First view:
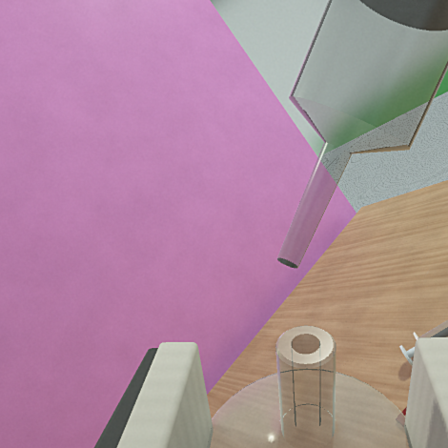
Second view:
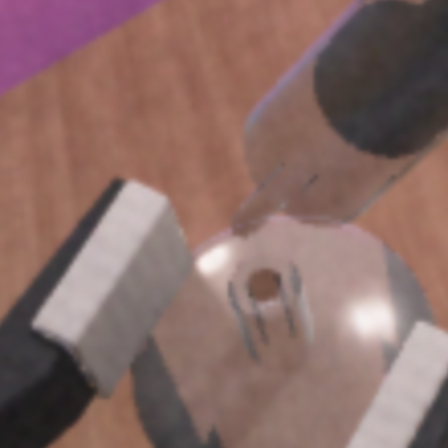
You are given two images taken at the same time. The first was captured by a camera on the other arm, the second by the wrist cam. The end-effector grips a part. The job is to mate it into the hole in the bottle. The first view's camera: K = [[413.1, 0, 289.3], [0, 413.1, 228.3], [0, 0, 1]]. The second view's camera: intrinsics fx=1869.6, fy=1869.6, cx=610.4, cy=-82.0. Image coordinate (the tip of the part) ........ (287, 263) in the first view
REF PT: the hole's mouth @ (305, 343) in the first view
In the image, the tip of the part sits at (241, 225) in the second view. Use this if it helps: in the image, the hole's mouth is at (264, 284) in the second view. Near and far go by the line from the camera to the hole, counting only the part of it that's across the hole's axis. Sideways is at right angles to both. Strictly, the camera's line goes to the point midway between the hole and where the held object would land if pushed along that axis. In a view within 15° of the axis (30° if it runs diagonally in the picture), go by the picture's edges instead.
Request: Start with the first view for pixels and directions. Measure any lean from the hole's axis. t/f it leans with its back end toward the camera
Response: false
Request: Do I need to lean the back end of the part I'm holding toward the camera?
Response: Yes.
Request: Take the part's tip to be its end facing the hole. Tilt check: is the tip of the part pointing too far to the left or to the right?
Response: left
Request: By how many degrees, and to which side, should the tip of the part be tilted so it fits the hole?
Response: 25° to the right
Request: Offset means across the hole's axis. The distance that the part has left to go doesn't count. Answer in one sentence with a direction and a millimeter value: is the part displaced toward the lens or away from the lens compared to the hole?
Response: It is displaced 1.3 mm away from the lens.
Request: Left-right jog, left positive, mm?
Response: -2.0 mm
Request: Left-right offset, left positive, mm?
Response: 2.0 mm
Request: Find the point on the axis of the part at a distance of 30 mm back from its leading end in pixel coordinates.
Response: (390, 28)
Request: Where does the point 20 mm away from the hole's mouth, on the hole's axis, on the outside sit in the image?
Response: (302, 209)
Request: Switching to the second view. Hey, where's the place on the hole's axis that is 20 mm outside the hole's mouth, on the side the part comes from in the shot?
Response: (242, 213)
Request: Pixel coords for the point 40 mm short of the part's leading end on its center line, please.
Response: (411, 60)
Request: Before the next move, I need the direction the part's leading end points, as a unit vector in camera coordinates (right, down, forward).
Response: [-0.53, 0.50, 0.68]
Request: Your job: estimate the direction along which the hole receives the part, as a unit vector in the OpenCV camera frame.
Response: [-0.05, 0.53, 0.84]
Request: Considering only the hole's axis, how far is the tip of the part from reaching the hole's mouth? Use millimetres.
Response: 12.1 mm
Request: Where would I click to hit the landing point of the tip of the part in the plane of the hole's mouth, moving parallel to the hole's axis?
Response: (254, 267)
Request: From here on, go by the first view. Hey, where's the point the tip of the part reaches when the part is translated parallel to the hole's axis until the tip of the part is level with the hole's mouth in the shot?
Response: (291, 337)
